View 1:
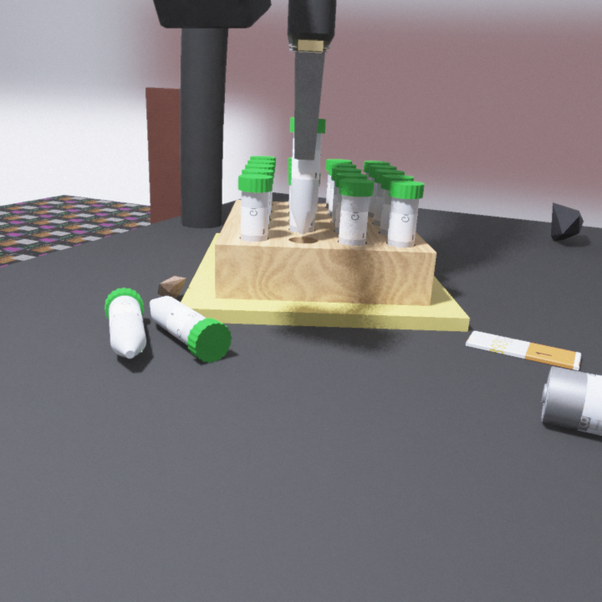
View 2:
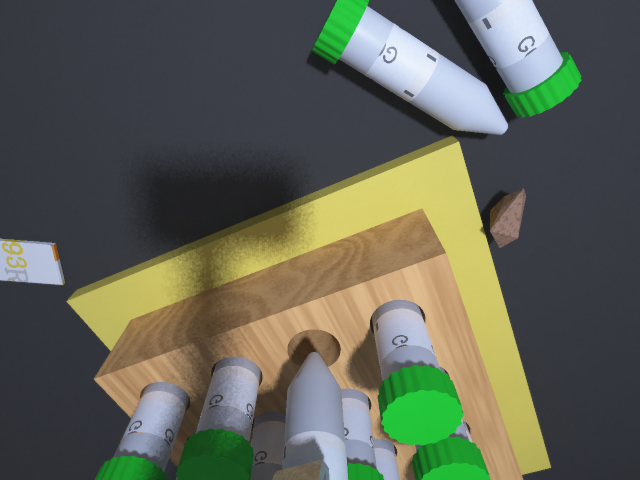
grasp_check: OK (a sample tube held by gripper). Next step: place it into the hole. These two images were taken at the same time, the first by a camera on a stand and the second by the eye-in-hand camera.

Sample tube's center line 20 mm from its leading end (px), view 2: x=314, y=402
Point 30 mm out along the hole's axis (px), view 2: x=312, y=417
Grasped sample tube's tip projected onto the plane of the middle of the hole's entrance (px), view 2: x=314, y=347
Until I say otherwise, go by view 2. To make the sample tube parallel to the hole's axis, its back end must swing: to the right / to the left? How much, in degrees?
1° left
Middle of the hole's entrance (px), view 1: x=303, y=240
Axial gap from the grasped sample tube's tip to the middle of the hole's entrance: 5 mm
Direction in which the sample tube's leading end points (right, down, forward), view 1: [-0.04, 0.96, 0.29]
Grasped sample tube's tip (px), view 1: x=302, y=233
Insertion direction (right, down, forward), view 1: [-0.04, 0.94, 0.33]
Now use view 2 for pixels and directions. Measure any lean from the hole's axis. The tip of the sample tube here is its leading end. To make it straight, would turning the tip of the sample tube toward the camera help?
No
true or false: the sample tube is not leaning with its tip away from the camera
true
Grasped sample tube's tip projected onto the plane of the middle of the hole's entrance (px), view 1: x=302, y=240
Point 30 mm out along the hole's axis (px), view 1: x=305, y=195
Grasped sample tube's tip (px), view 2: x=314, y=356
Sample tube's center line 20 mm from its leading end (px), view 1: x=304, y=203
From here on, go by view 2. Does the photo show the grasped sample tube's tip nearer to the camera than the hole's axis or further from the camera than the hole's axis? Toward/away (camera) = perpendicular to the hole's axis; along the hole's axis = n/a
Nearer
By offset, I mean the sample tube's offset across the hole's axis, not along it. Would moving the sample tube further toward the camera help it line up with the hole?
No
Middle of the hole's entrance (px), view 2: x=314, y=350
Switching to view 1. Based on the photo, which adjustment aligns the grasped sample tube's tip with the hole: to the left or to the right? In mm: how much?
1 mm right
